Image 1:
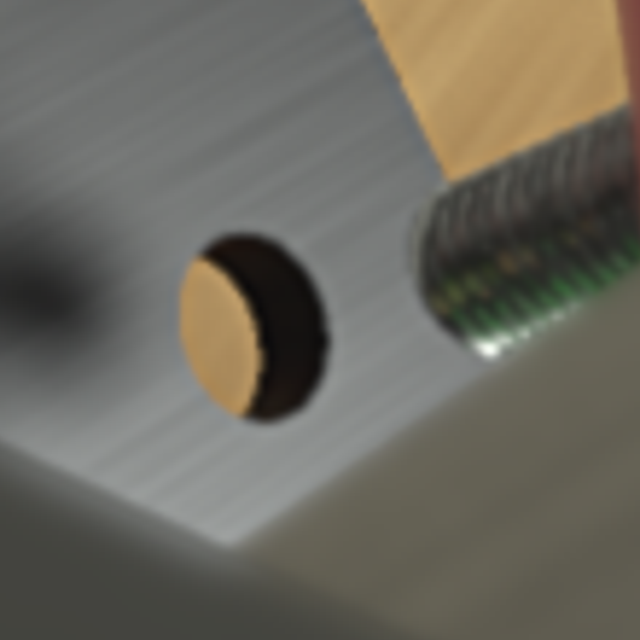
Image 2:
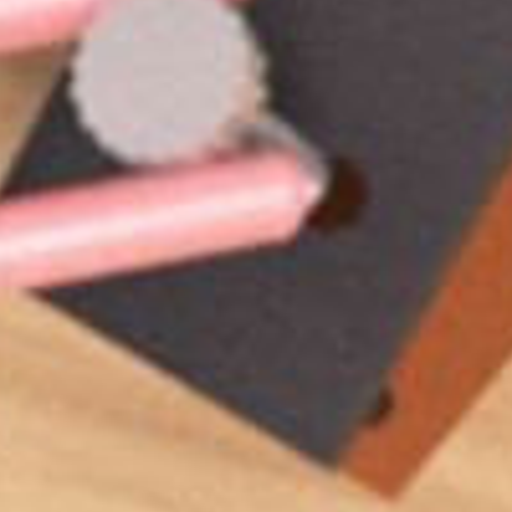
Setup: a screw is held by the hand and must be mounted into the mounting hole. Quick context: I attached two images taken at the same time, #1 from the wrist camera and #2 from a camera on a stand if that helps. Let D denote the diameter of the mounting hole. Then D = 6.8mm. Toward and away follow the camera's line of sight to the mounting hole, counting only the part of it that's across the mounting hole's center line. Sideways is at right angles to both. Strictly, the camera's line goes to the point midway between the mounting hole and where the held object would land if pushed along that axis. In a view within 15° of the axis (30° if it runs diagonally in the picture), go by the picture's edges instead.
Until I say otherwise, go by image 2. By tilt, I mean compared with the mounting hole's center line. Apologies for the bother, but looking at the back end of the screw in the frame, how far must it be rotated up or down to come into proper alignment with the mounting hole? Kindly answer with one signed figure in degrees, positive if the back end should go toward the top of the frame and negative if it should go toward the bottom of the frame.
-6°
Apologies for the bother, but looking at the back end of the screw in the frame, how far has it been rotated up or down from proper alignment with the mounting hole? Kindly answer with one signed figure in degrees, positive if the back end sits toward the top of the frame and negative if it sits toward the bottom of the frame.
+6°
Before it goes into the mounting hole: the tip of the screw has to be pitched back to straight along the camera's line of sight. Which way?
Away from the lens
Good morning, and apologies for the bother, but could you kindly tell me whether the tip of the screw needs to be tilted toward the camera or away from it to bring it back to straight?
Away
